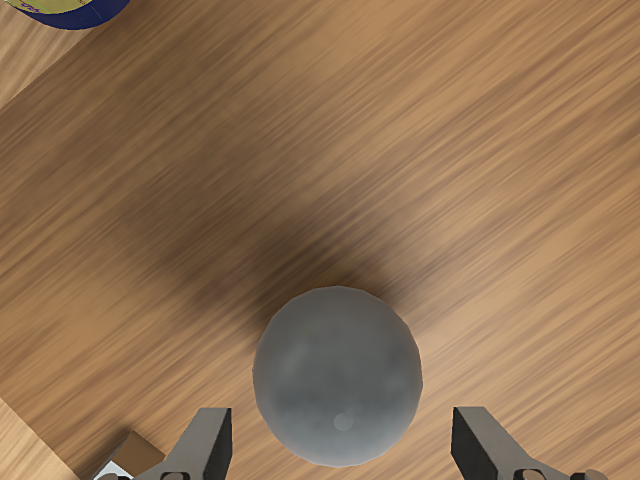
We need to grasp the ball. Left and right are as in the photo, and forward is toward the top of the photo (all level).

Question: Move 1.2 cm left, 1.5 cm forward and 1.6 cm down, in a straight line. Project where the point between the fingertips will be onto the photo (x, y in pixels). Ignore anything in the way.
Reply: (307, 364)

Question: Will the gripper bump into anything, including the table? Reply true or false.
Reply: true
